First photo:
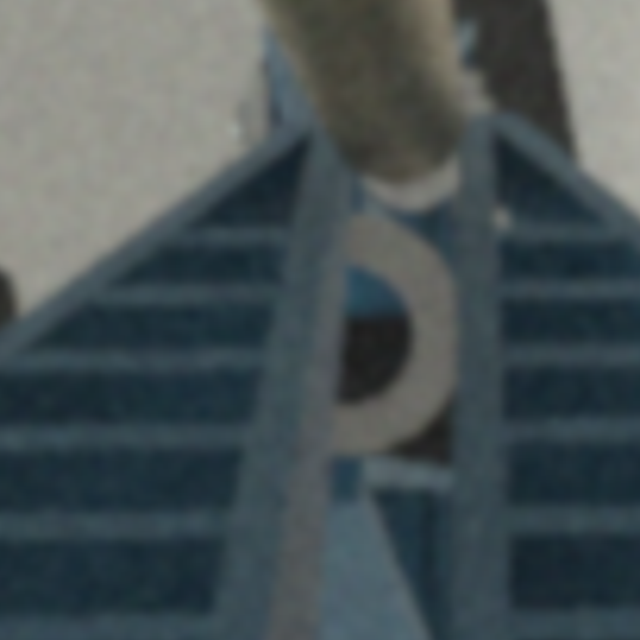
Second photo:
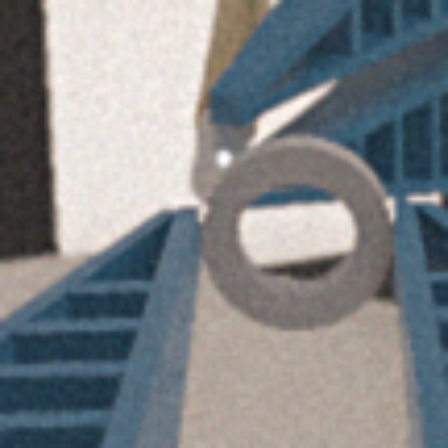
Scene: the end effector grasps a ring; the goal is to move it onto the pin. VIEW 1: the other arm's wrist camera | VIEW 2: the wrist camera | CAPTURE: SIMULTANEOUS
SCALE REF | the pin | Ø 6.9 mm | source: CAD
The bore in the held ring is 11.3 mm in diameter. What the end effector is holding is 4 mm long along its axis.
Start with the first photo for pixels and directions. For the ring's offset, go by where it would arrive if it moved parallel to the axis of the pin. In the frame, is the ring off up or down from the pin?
down
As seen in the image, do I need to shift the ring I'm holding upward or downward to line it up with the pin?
upward
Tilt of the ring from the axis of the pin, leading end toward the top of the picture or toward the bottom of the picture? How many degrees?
1° down
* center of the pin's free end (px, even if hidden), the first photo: (412, 160)
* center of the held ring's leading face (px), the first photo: (346, 333)
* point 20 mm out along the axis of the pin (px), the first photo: (423, 192)
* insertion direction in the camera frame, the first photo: [-0.02, -0.15, -0.99]
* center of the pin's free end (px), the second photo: (217, 184)
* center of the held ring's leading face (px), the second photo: (297, 227)
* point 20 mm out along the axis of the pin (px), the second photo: (208, 251)
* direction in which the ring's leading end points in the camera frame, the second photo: [0.02, -0.25, 0.97]
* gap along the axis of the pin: 30.0 mm
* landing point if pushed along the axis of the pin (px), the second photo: (300, 128)
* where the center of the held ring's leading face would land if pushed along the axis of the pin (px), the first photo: (317, 305)
